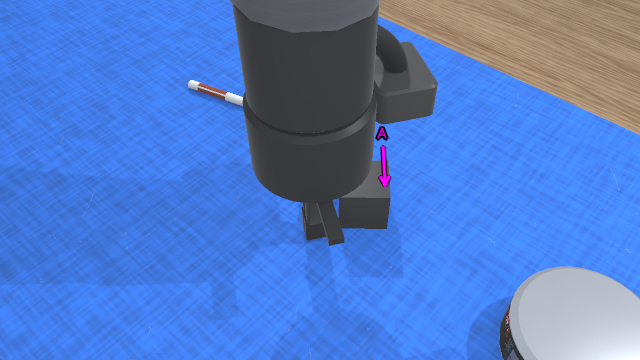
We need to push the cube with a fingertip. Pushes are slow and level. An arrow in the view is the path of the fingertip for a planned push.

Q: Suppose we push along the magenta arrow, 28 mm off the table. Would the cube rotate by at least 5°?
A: Yes
